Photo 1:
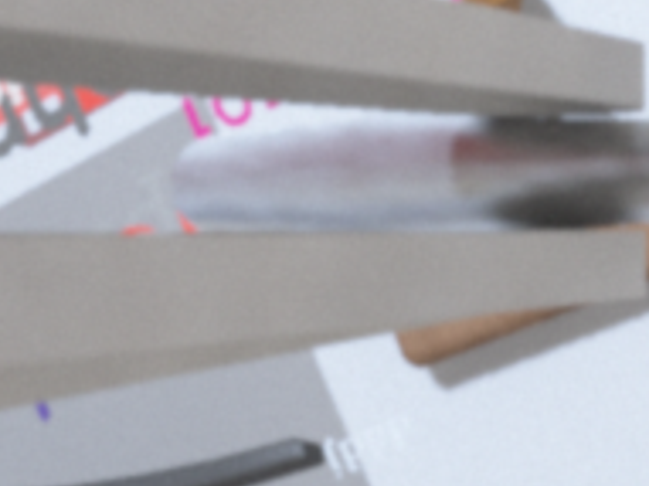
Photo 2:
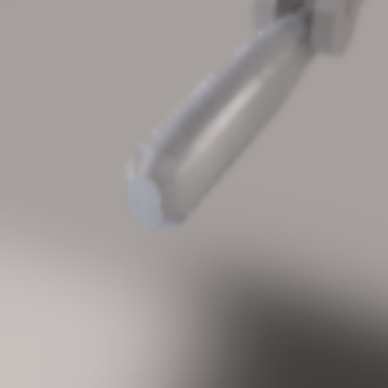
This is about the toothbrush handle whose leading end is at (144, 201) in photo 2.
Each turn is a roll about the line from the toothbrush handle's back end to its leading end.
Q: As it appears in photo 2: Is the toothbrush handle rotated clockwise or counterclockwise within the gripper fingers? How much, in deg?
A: counterclockwise, 7 deg

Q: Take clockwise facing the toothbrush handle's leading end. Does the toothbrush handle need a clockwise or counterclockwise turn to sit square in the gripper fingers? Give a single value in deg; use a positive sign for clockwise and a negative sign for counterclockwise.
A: 7

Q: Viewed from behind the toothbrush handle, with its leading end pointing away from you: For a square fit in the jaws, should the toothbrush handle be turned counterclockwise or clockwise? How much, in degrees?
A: counterclockwise, 7 deg

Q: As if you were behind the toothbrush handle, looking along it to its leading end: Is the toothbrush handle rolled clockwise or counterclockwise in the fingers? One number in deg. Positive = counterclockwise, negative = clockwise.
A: -7
